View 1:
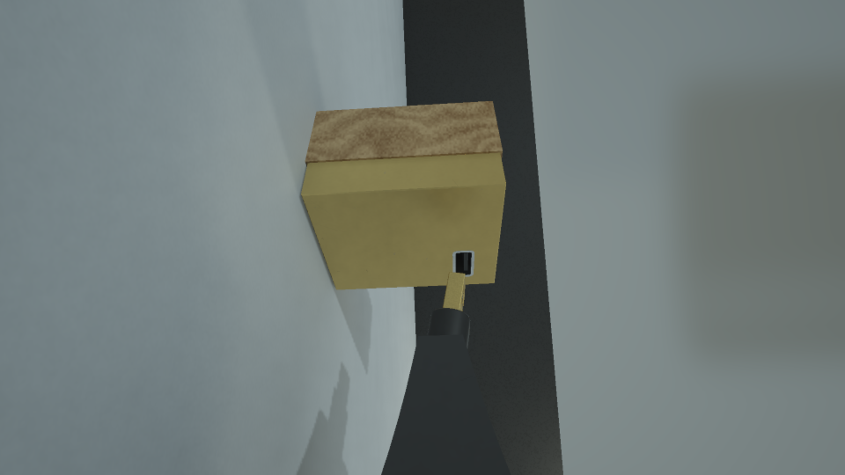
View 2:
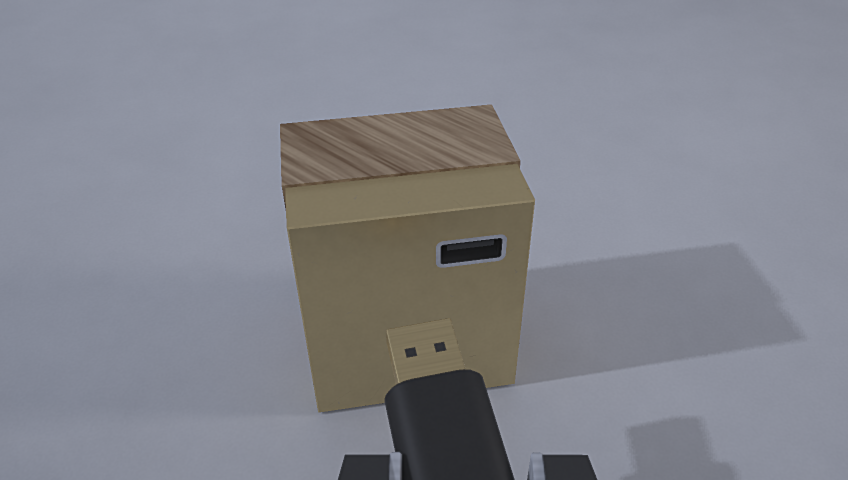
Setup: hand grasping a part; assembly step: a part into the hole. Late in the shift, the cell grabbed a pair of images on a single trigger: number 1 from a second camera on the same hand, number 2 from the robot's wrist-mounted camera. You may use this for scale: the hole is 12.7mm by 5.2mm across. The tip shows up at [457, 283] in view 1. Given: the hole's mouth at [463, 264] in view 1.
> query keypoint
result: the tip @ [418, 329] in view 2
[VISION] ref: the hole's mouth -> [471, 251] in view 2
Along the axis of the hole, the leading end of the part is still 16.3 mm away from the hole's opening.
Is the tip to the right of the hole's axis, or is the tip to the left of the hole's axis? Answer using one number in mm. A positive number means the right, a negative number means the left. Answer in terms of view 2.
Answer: -13.9
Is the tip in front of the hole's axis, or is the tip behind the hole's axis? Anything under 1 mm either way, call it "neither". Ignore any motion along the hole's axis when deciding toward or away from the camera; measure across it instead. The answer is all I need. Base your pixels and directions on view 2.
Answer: neither
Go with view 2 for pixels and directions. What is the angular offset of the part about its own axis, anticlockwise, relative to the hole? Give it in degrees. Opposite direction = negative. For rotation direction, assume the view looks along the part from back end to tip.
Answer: 0
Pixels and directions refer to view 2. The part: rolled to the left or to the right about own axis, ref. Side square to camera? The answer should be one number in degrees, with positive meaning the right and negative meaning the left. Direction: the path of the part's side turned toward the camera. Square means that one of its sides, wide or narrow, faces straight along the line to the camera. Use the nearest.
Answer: 9
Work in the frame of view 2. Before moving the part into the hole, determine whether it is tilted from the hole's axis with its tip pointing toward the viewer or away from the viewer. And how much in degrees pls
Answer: 12° toward
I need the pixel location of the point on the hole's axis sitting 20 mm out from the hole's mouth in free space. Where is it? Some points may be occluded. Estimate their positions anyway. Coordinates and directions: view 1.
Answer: [468, 318]
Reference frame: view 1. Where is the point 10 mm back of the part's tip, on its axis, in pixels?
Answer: [452, 315]
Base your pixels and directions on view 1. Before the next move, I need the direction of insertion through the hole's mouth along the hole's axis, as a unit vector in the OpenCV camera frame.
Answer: [-0.01, -0.76, 0.65]
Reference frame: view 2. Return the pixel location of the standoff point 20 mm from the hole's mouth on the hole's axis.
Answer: [495, 322]
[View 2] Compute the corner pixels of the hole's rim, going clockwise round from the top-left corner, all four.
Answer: [440, 244], [502, 237], [501, 257], [440, 264]
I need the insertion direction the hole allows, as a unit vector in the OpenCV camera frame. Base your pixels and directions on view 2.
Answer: [-0.18, -0.62, 0.76]
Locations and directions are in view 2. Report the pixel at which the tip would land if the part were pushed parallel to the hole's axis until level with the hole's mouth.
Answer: [404, 270]
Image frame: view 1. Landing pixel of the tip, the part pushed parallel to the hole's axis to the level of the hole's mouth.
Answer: [453, 238]
